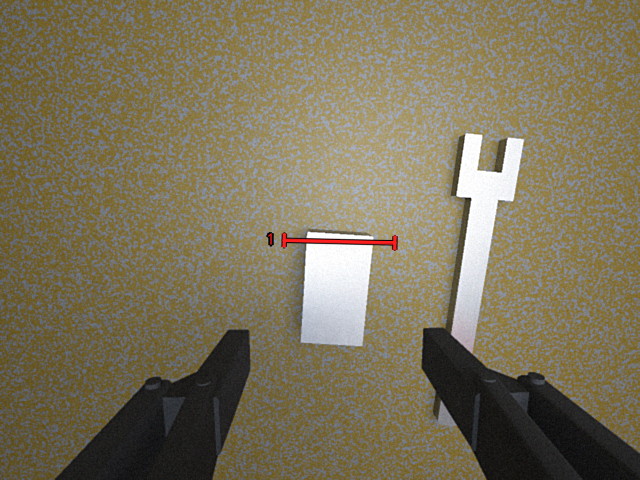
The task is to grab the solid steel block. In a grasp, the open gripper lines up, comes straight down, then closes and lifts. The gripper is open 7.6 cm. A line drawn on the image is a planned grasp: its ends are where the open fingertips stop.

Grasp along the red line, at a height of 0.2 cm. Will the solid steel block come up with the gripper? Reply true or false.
true
